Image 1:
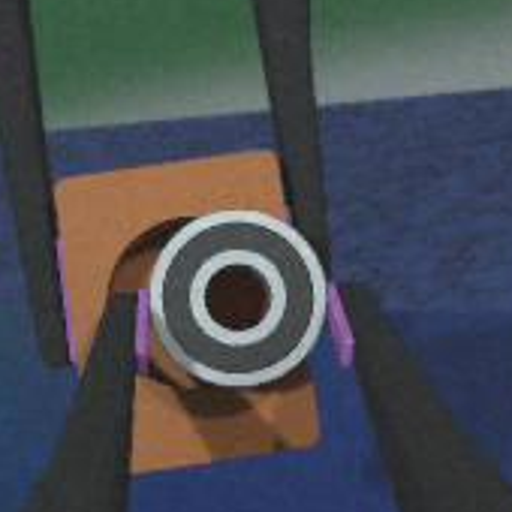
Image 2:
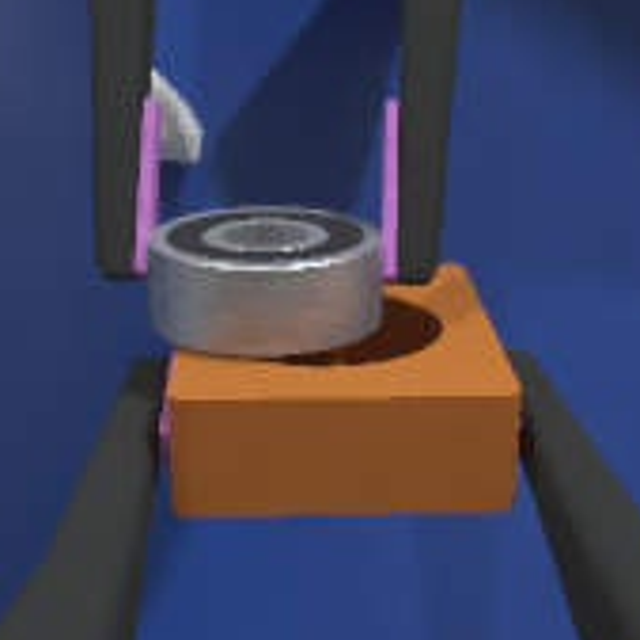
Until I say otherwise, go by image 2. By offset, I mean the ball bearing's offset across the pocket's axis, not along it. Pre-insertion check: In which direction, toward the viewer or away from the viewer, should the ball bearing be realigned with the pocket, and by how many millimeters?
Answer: Toward the viewer, 1.0 mm
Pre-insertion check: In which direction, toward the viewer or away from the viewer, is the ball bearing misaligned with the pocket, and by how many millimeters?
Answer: Away from the viewer, 1.0 mm
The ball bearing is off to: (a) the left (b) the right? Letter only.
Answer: a
